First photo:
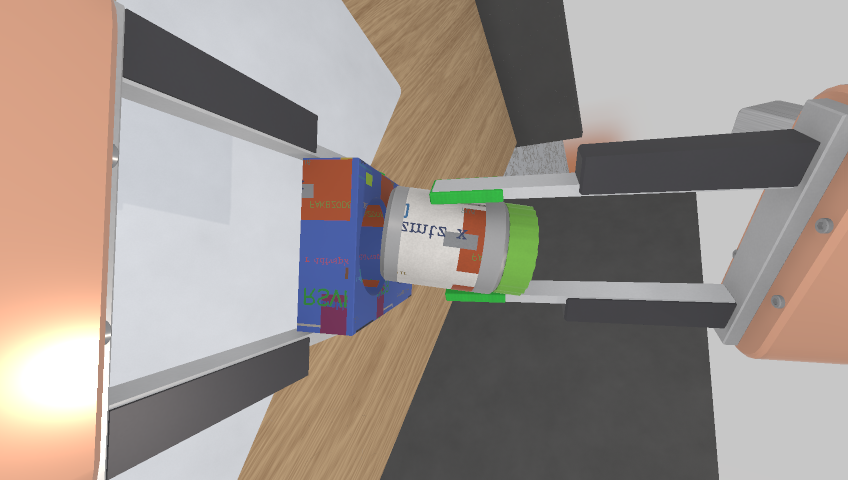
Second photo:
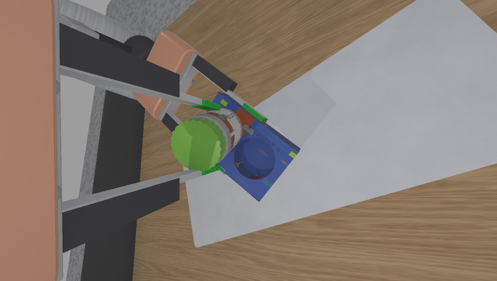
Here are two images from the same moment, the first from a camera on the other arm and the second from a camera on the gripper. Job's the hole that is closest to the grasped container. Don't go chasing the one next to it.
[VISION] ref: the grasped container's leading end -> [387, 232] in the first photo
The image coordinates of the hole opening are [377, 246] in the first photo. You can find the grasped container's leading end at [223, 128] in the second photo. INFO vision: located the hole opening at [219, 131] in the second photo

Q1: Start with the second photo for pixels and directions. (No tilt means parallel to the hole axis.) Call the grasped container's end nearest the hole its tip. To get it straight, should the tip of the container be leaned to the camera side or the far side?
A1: Lean it 3.8° to the camera side.
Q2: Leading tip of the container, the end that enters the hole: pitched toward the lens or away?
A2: Away
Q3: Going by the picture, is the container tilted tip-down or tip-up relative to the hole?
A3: tip-up
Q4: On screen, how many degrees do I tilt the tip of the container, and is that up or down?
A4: 11.2°, down
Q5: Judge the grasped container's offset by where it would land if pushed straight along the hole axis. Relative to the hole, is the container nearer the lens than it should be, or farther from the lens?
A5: Nearer
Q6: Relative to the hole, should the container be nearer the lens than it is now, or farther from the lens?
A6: Farther
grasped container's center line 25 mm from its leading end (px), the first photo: [440, 239]
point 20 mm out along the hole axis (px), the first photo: [419, 247]
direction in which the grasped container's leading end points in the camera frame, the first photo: [-0.99, -0.13, 0.00]
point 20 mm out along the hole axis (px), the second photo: [211, 132]
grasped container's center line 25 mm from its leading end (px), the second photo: [214, 134]
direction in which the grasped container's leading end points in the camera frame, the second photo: [0.22, -0.28, 0.93]
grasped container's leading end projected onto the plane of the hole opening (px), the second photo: [224, 128]
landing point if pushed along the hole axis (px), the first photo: [379, 232]
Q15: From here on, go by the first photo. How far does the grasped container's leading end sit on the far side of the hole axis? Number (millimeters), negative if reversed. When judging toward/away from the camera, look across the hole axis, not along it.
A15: 2.4
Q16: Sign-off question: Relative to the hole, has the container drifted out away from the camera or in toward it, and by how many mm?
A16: Out away from the camera, 2.4 mm
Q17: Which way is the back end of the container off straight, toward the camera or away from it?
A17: Away from the camera, by 10.3°.
